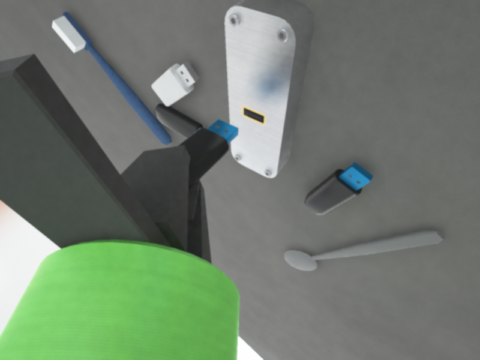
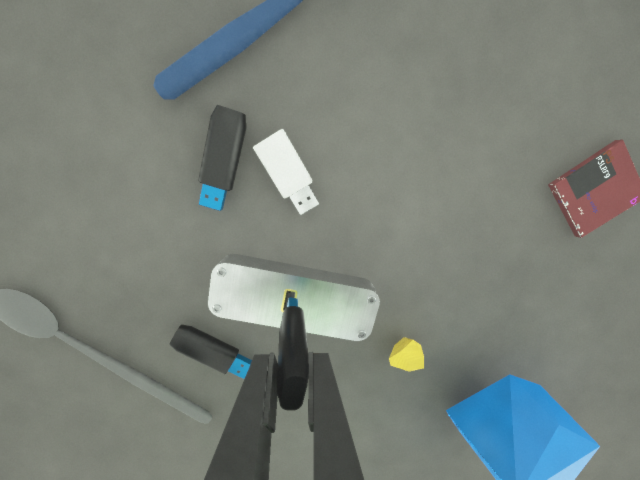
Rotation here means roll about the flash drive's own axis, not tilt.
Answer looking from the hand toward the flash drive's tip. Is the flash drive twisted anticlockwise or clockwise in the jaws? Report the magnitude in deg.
13° clockwise

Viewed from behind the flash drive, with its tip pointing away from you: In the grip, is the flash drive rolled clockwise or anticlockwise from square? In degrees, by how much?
13° clockwise

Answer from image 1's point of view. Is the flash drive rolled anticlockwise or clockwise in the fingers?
clockwise

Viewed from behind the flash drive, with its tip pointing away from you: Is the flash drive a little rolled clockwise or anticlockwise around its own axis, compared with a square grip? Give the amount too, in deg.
13° clockwise

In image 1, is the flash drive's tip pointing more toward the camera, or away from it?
away
